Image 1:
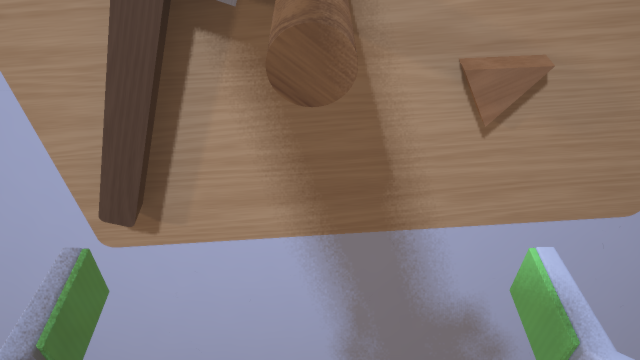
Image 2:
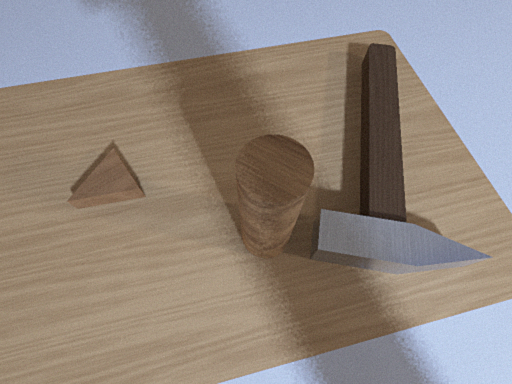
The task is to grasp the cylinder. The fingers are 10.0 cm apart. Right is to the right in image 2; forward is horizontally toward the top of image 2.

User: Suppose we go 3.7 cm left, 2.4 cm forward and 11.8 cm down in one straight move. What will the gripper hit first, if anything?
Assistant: Nothing
